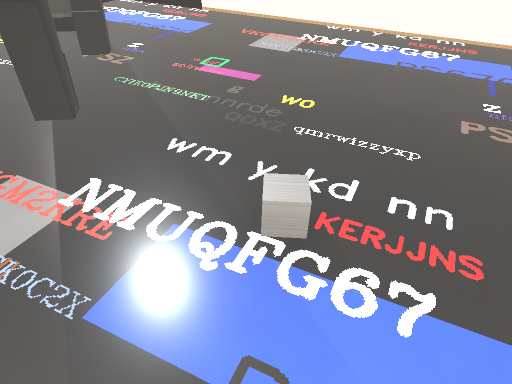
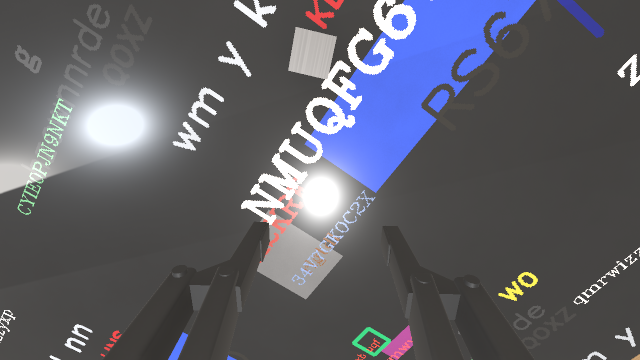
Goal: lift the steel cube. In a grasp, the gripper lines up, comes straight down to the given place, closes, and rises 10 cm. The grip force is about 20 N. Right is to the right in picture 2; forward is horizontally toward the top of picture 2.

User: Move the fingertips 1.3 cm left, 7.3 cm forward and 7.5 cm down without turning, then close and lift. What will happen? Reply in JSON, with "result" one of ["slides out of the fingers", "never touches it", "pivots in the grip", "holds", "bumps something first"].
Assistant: {"result": "holds"}

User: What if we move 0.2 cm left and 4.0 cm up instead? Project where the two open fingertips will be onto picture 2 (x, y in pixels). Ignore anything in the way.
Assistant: [241, 293] and [395, 298]

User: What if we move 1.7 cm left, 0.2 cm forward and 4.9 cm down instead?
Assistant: [256, 187] and [339, 190]

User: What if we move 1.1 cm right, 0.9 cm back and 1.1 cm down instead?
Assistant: [296, 237] and [398, 240]

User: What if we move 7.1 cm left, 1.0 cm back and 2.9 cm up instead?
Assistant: [69, 291] and [201, 295]
